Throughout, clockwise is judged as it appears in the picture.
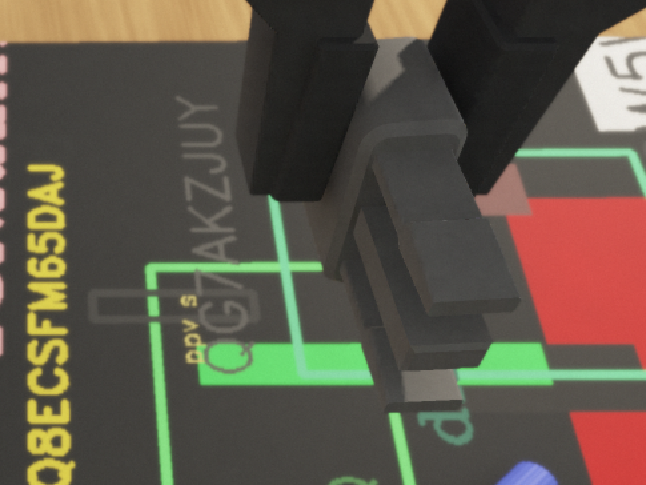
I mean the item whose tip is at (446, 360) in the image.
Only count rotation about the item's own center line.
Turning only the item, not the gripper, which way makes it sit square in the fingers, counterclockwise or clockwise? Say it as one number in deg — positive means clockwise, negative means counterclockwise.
5
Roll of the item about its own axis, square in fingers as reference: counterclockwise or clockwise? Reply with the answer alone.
Counterclockwise
